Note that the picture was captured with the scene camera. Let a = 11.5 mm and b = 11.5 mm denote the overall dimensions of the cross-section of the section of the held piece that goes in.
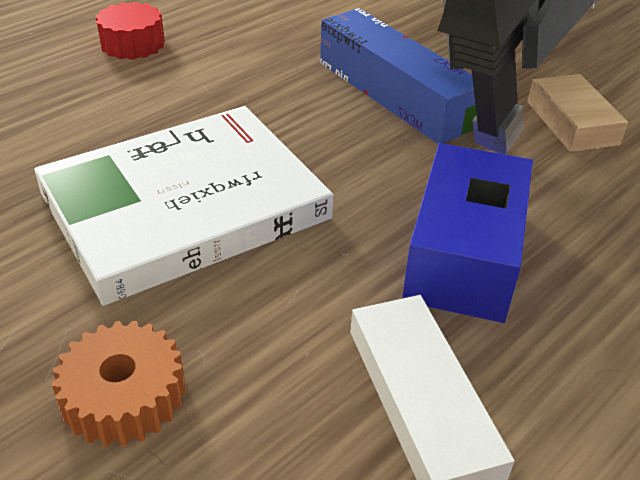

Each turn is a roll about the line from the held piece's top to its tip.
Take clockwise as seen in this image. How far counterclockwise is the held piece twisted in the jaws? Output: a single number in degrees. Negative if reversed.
-23

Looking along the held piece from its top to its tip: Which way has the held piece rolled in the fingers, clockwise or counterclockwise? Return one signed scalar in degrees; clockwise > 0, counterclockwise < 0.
23

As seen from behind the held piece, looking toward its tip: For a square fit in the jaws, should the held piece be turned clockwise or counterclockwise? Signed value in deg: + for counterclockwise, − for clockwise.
23
